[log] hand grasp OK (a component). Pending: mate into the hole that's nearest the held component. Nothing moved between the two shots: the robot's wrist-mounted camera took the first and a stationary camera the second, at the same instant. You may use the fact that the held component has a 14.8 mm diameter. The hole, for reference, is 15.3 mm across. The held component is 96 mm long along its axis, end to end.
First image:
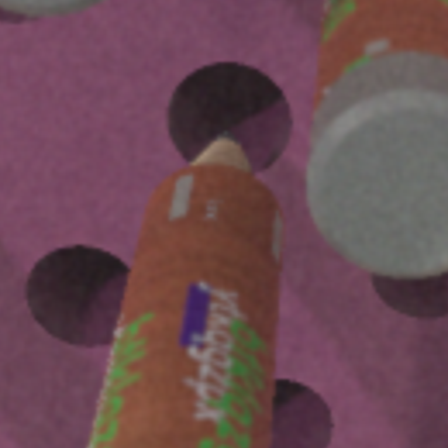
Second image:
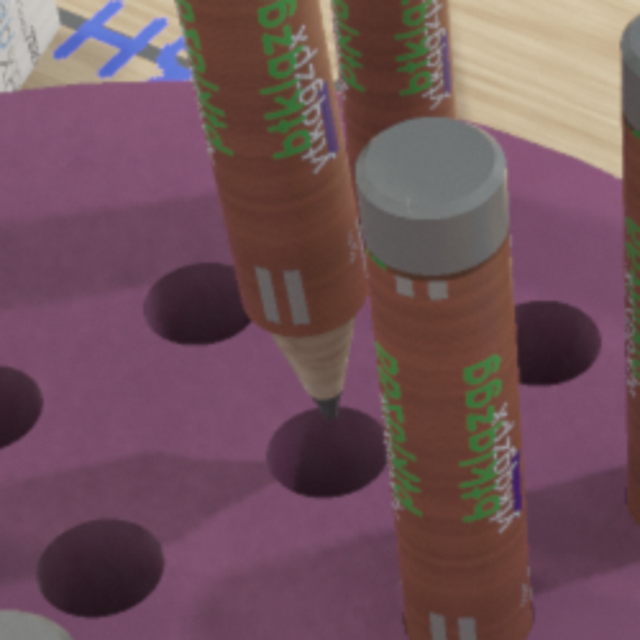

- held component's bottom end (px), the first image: (228, 136)
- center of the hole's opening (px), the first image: (229, 121)
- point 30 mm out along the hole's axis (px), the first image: (205, 233)
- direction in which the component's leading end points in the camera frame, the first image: [0.00, -0.53, 0.85]
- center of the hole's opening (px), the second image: (328, 451)
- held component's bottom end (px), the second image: (330, 415)
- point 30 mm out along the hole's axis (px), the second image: (305, 280)
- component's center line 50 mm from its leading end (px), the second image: (269, 107)
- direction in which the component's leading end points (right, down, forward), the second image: [0.08, 0.68, 0.73]
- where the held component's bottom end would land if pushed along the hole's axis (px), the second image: (336, 456)
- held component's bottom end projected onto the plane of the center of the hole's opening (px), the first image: (233, 112)
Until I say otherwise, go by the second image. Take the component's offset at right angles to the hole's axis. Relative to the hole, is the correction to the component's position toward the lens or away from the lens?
Away from the lens
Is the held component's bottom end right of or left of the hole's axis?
right
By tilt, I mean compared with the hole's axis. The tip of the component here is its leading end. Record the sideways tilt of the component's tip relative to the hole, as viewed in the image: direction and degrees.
Right, 3°
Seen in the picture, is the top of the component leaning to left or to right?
left
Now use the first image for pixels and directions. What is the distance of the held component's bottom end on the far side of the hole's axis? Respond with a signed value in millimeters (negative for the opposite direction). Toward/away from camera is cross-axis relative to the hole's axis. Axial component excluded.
-1.3
